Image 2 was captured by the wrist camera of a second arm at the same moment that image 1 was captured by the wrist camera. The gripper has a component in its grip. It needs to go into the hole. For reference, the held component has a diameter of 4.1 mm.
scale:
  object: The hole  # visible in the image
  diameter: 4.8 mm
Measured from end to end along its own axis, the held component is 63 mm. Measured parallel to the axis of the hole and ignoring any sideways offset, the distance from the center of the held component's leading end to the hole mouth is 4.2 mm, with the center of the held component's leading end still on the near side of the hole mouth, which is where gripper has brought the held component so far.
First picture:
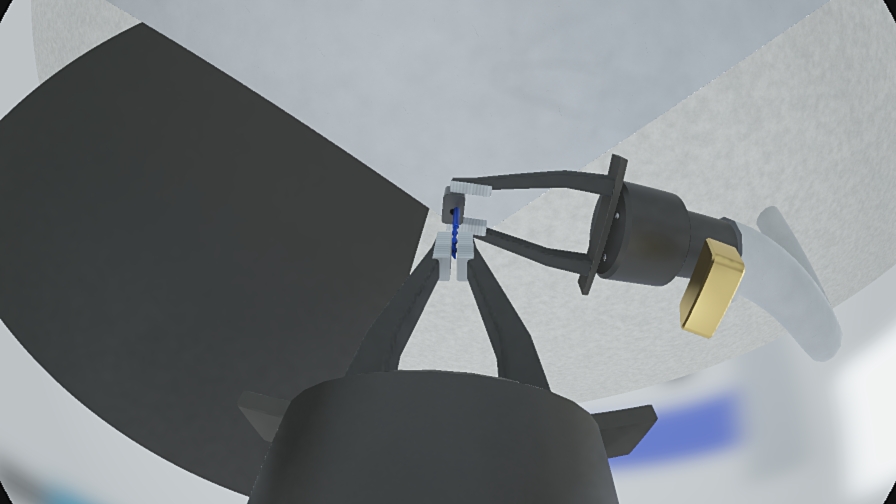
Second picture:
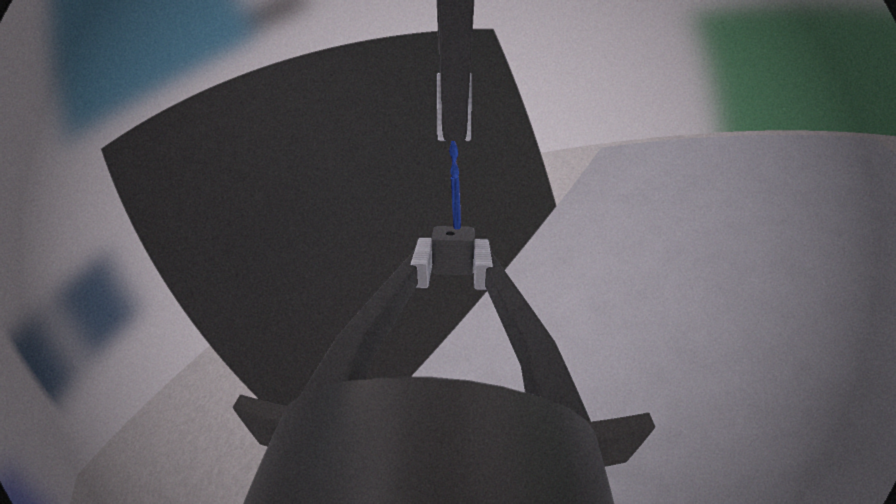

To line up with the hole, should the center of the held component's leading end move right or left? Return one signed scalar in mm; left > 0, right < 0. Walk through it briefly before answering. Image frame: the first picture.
Leading end at [456, 209], hole at [453, 212]
Gap along the axis ≈ 4.2 mm
Pushed straight in, it lands at [456, 207]
Its miss has a component of 3.1 px right
Scale that way ≈ 1.39 px/mm
Offset = 3.1 / 1.39 = 2.2 mm
So: 2.2

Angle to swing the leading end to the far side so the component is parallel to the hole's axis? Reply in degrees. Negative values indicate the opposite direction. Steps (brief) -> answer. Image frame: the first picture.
If it were straight, the component would be seen about 20° from end-on
It's seen about 23° from end-on
Its back end leans 23 - 20 = 3° to the far side, so its leading end points to the near side
So: 3

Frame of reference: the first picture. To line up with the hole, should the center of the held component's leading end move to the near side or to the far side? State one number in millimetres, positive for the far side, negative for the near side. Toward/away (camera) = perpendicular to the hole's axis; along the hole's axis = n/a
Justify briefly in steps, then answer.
The first picture: leading end at [456, 209], hole at [453, 212]
The second picture: leading end at [457, 228], hole at [450, 233]
Let g be the gap along the axis, d the offset away from the first picture's camera, and s the offset to the right in the first picture
s ≈ 2.2 mm
In the first picture it looks -2.0 mm out along the axis: 0.35 g + 0.94 d - 0.01 s = -2.0
In the second picture it looks 2.5 mm out along the axis: 0.88 g + 0.01 d - 0.48 s = 2.5
Solving: g = 4.1 mm, d = -3.6 mm
So: 3.6

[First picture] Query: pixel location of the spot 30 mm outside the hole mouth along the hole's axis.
[451, 228]

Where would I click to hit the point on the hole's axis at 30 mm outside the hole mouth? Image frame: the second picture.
[450, 180]

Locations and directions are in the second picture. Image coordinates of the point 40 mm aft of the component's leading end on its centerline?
[453, 153]

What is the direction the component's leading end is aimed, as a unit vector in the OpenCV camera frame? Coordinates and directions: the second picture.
[0.05, 0.84, 0.54]

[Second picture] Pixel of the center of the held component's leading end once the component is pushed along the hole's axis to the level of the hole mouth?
[457, 235]
